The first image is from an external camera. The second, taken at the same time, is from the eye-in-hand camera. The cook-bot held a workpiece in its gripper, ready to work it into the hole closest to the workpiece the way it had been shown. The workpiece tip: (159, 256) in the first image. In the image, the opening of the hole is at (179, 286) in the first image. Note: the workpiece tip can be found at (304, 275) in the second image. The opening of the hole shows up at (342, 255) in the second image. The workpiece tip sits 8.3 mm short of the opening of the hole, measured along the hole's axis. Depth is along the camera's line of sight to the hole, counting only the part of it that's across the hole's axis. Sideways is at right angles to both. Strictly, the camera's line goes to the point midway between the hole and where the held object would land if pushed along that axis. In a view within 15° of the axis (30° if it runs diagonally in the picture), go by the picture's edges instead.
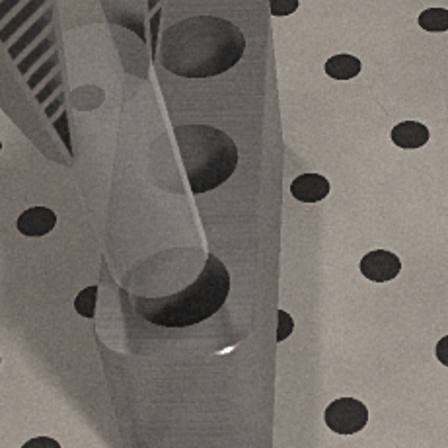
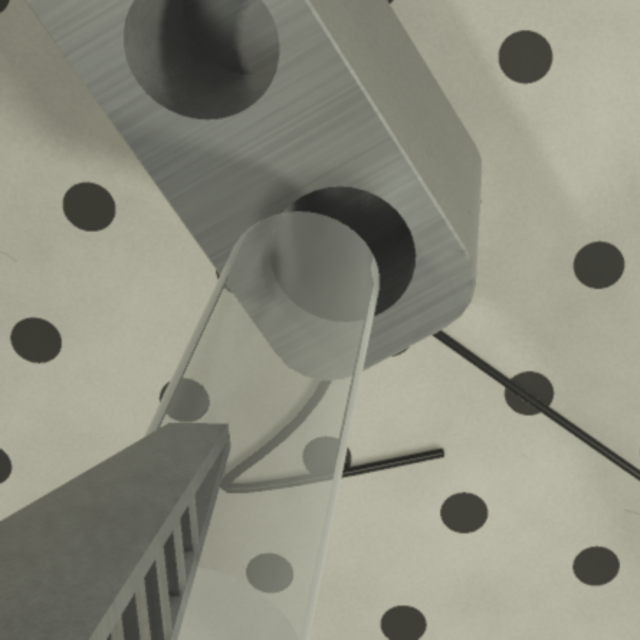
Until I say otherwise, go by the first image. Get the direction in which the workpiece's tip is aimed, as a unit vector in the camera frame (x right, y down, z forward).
[0.11, 0.54, 0.83]
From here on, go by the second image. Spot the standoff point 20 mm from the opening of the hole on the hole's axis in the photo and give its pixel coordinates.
(323, 308)
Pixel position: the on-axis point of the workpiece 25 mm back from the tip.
(273, 370)
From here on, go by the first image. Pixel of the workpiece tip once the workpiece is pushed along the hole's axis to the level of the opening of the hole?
(163, 278)
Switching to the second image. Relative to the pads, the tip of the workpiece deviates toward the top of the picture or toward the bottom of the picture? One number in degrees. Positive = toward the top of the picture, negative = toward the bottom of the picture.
7
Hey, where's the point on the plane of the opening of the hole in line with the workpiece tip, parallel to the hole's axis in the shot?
(313, 254)
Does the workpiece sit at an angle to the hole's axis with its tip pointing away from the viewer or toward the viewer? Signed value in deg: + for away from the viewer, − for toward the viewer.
-6
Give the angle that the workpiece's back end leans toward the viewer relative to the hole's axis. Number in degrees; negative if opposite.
-6
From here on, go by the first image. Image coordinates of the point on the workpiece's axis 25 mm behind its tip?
(137, 197)
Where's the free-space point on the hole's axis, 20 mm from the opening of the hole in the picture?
(169, 233)
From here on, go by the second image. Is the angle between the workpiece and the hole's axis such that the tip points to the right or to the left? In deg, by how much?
3° left
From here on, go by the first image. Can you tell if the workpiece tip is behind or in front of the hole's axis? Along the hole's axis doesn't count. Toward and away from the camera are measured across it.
Behind
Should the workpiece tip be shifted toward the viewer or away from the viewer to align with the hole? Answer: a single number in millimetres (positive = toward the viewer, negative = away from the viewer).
3.4
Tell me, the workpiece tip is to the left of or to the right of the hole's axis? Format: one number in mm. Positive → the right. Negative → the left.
-3.5
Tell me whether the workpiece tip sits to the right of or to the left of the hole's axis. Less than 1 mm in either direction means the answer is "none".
Left
